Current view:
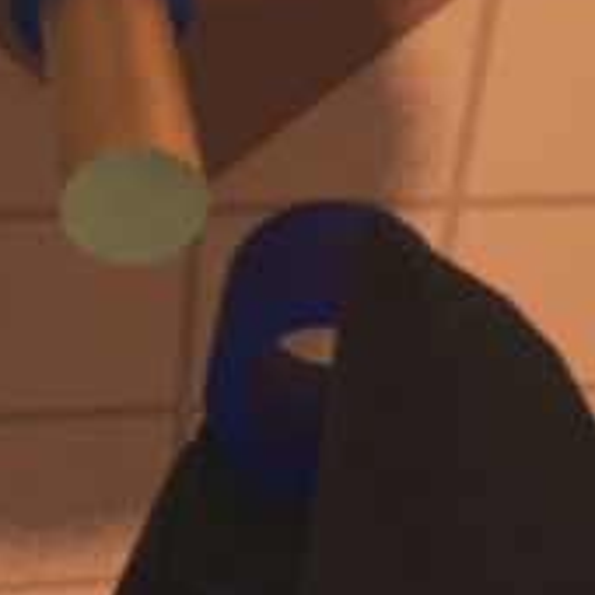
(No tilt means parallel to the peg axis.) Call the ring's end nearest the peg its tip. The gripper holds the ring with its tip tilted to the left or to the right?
The tip is tilted to the right.

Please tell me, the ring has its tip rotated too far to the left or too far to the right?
Too far to the right.

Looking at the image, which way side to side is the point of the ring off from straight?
Right

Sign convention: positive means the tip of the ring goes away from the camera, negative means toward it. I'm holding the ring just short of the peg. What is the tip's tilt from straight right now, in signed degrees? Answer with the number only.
11

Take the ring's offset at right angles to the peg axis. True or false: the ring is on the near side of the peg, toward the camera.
False

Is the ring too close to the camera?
No.

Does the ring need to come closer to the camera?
Yes.

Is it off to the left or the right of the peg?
right
